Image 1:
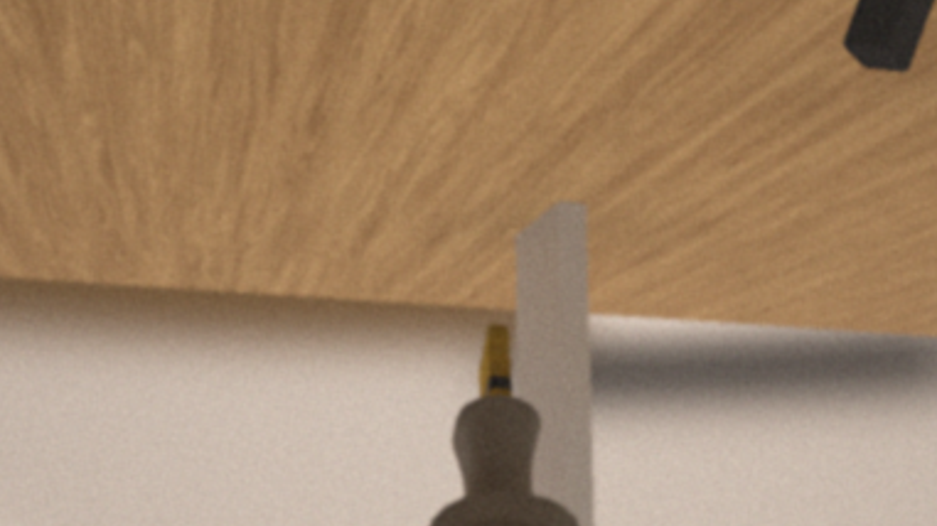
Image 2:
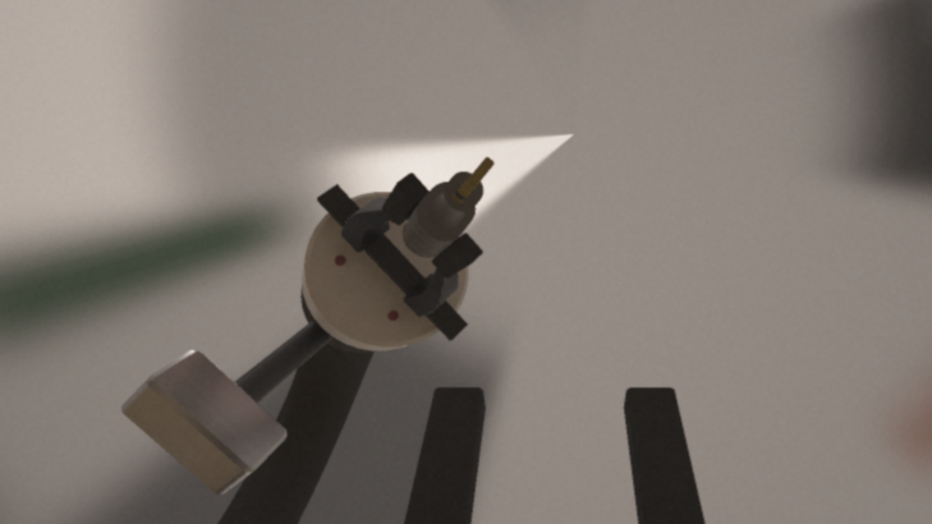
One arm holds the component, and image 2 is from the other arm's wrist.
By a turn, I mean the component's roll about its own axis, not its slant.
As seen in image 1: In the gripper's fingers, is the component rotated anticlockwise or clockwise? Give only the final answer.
Clockwise
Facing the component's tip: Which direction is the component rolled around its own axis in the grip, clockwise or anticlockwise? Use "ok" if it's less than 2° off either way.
Anticlockwise
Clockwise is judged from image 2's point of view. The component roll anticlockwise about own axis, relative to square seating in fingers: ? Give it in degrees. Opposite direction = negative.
10
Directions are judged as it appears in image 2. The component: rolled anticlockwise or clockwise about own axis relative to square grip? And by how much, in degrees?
10° anticlockwise
